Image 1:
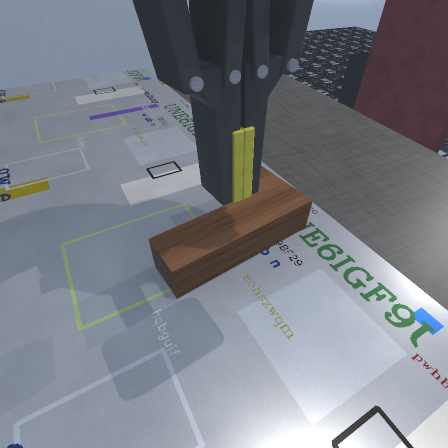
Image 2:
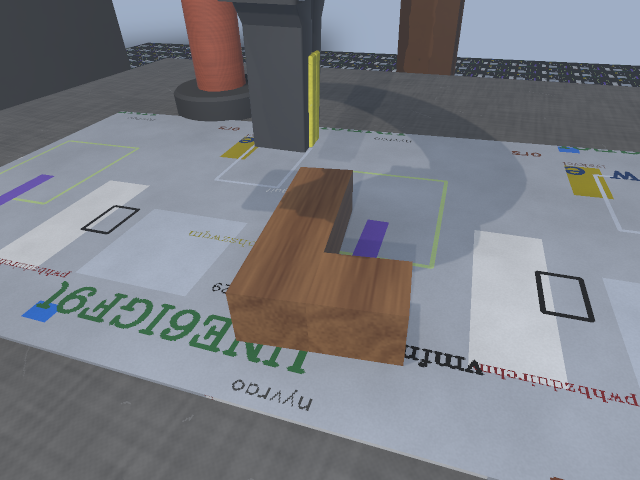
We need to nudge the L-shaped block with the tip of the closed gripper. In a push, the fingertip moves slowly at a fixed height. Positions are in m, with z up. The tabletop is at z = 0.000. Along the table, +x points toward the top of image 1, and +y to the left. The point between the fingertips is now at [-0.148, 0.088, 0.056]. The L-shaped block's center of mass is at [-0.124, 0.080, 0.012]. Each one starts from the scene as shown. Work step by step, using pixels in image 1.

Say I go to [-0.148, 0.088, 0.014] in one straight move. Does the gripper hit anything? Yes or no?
Path of the gripper's tip: [229, 188] to [228, 245]
Height above the table: 0.056 m to 0.014 m
After 0.032 m, a finger hits the L-shaped block at [219, 221].
Answer: Yes

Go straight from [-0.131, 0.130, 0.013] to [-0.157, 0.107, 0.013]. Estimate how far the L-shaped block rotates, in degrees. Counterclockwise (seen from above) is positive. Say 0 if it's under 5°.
Center of mass: [240, 220]
Path: [163, 226] to [195, 257]
Looking along the push, its line passes 0.043 m right of the center of mass.
Pushing on the right turns it counterclockwise.
Answer: 26

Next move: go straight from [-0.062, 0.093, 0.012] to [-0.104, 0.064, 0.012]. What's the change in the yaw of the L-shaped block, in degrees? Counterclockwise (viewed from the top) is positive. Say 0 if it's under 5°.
Center of mass: [240, 220]
Path: [220, 170] to [260, 201]
Looking along the push, its line passes 0.024 m left of the center of mass.
Pushing on the left turns it clockwise.
Answer: -25

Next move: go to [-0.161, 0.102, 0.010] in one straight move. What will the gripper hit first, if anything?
Path of the gripper's tip: [229, 188] to [203, 265]
Height above the table: 0.056 m to 0.010 m
After 0.034 m, a finger hits the L-shaped block at [202, 230].
Answer: The L-shaped block

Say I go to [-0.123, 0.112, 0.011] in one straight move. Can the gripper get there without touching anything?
Path of the gripper's tip: [229, 188] to [192, 220]
Height above the table: 0.056 m to 0.011 m
After 0.041 m, a finger hits the L-shaped block at [209, 212].
Answer: No

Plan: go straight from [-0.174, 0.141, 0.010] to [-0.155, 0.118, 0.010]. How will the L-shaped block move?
Center of mass: [240, 220]
Path: [132, 283] to [177, 257]
The line of the push goes through the center of mass.
That leaves almost no lever to turn it.
Answer: It slides along with almost no turn.

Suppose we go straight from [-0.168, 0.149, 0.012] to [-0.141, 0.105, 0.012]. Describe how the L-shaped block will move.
Center of mass: [240, 220]
Path: [118, 272] to [201, 237]
Looking along the push, its line passes 0.001 m right of the center of mass.
That leaves almost no lever to turn it.
Answer: It slides along with almost no turn.
